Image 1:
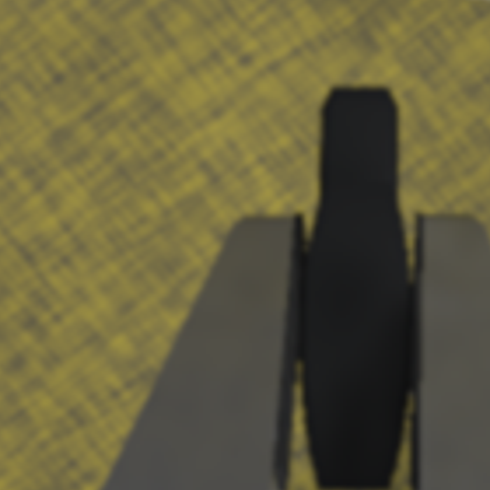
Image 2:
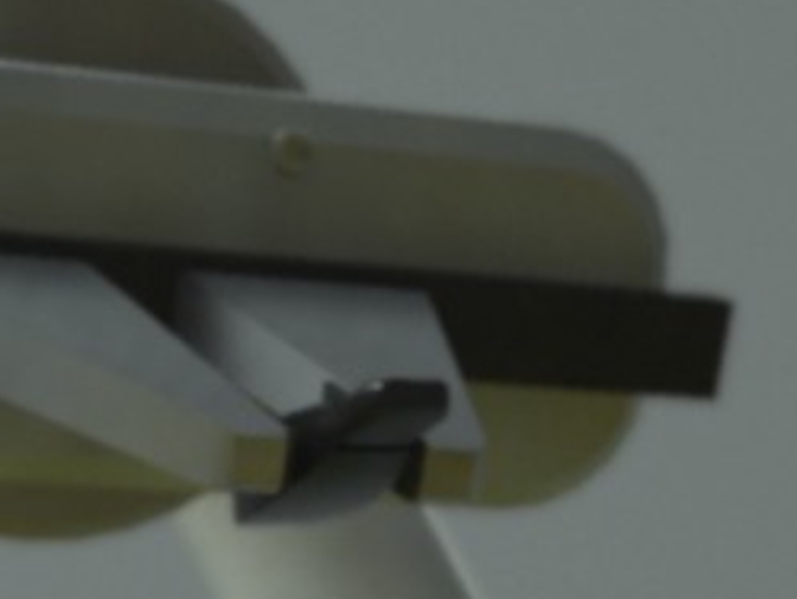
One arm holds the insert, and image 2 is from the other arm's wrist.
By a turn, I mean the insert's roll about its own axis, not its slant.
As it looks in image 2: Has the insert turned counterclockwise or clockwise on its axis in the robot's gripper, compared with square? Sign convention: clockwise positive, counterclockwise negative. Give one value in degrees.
-4
